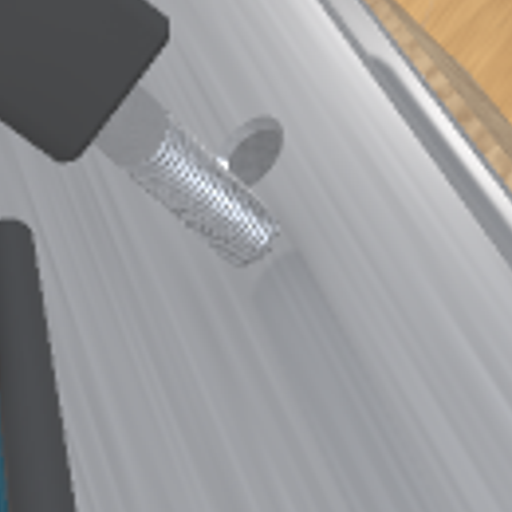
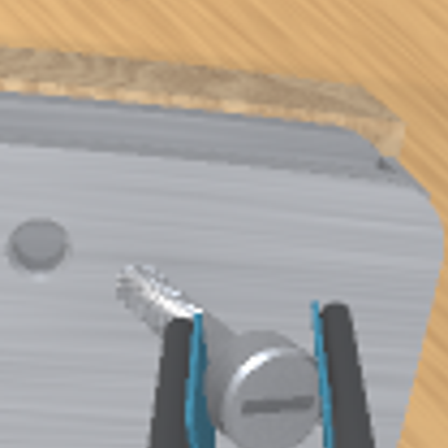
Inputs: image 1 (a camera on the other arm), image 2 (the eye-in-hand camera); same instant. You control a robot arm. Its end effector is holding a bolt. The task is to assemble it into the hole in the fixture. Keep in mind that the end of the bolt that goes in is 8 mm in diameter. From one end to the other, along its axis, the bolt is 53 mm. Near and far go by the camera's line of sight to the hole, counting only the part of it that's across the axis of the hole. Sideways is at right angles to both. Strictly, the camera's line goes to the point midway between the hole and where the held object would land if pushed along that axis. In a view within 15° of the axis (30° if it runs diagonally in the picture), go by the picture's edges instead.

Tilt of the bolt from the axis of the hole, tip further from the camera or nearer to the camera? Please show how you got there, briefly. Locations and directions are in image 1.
If it were straight, the bolt would be seen about 53° from end-on
It's seen about 37° from end-on
Its tail end leans 53 - 37 = 16° nearer to the camera, so its tip points further from the camera
Answer: Further
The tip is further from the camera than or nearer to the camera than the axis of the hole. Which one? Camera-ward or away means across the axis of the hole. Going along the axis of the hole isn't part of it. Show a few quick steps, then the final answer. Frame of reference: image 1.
Image 1: tip at [248, 236], hole at [246, 154]
Image 2: tip at [137, 285], hole at [39, 250]
Let g be the gap along the axis, d the offset away from image 1's camera, and s the offset downward in image 1
s ≈ 7.4 mm
In image 1 it looks -6.3 mm out along the axis: 0.81 g + 0.58 d - 0.01 s = -6.3
In image 2 it looks 16.8 mm across the axis (right is positive): -0.98 d + 0.18 s = 16.8
Solving: g = 3.6 mm, d = -15.8 mm
Answer: Nearer
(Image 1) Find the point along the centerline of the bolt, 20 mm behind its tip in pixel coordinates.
[167, 161]
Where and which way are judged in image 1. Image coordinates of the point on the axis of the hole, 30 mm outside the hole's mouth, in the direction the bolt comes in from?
[85, 19]
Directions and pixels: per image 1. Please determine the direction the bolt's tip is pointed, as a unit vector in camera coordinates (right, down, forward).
[0.58, 0.39, 0.72]
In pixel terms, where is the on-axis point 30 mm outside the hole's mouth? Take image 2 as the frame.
[37, 325]
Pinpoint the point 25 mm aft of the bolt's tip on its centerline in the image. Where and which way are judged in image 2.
[194, 333]
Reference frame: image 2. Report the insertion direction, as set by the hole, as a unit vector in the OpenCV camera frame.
[-0.18, -0.43, 0.88]
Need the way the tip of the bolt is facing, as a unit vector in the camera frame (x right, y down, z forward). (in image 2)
[-0.45, -0.33, 0.83]
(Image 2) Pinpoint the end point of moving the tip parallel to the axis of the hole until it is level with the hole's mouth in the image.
[135, 277]
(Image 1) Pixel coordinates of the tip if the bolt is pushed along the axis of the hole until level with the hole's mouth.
[266, 251]
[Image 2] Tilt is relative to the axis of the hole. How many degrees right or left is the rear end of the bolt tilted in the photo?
16° right.
